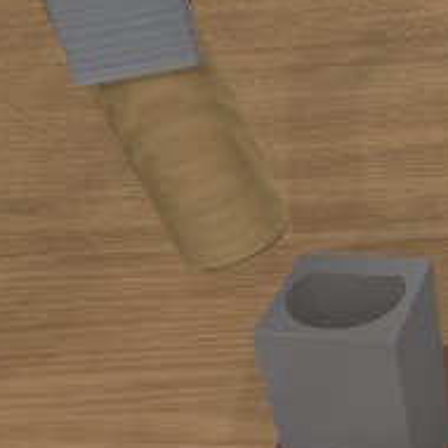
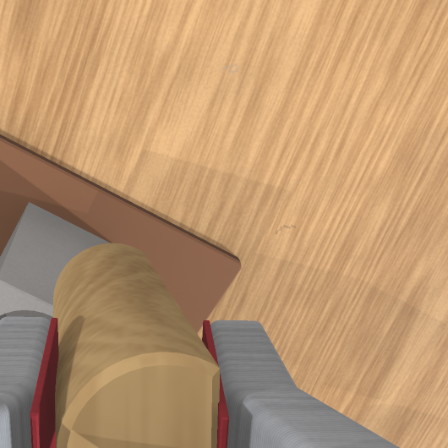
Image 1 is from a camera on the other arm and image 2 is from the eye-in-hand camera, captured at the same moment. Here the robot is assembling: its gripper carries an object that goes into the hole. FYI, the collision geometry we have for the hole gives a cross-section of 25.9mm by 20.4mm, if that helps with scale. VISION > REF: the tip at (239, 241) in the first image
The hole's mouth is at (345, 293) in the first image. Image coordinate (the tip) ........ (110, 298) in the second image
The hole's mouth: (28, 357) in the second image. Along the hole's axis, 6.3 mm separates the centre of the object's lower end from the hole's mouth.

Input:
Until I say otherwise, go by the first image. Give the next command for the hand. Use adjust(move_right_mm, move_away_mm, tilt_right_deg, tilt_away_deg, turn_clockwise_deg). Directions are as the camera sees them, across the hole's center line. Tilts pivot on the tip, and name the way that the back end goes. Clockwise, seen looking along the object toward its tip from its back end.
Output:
adjust(19.9, -19.9, 12, -7, 28)
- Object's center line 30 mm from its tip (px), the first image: (177, 119)
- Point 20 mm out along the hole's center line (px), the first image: (329, 211)
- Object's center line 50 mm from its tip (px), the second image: (139, 386)
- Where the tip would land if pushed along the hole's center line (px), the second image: (111, 286)
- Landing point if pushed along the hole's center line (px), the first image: (245, 265)
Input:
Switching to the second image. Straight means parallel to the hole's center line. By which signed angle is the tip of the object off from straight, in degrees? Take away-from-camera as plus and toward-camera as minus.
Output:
+13°
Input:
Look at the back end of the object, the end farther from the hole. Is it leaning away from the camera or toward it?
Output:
Toward it
